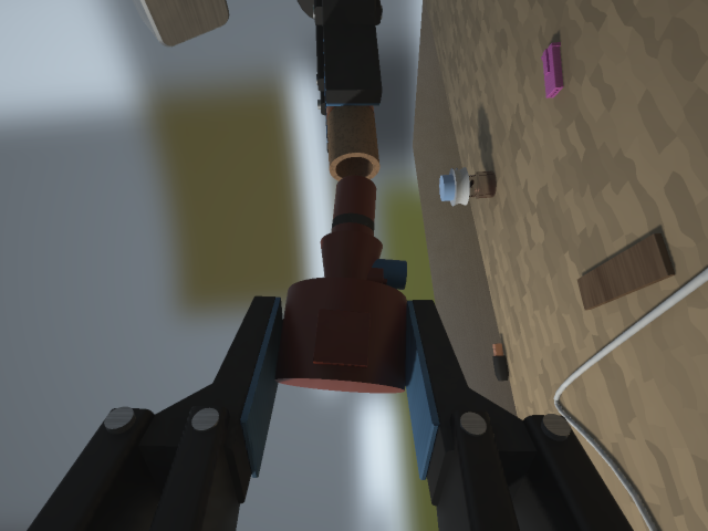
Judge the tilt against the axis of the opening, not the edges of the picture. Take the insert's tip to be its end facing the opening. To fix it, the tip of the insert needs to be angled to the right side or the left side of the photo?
It needs to be angled to the left side.

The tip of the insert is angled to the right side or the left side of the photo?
It is angled to the right side.

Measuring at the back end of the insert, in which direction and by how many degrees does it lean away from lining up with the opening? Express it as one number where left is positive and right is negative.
+8°

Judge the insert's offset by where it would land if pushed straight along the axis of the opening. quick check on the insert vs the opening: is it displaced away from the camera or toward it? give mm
toward the camera, 8.0 mm
